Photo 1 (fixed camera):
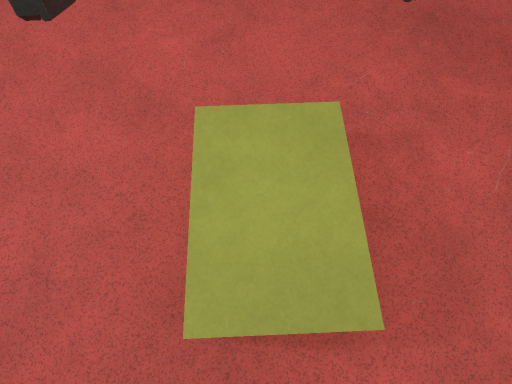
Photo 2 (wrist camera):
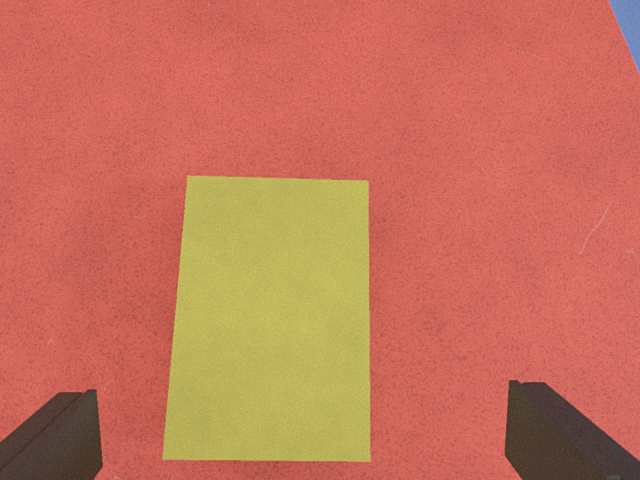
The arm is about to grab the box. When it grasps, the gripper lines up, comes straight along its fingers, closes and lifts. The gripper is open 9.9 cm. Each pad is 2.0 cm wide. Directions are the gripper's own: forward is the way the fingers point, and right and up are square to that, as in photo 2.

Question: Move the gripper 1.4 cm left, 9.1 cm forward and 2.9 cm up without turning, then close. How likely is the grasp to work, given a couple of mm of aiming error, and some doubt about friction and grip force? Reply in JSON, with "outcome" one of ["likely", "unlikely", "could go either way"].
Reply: {"outcome": "unlikely"}

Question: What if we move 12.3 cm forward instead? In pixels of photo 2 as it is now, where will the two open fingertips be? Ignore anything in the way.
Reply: (212, 293) and (397, 290)

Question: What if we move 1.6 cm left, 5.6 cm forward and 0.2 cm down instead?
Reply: (131, 346) and (394, 341)
